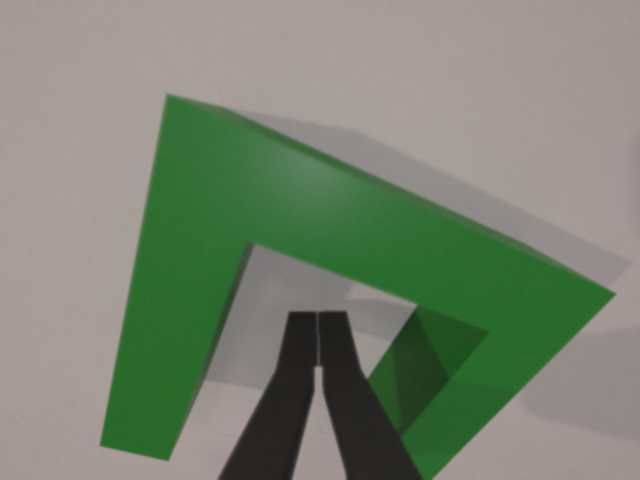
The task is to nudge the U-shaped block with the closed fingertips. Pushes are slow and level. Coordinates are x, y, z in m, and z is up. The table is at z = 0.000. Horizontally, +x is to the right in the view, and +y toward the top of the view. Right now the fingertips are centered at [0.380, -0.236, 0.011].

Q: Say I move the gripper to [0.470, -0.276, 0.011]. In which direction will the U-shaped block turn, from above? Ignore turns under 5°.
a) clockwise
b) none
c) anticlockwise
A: c
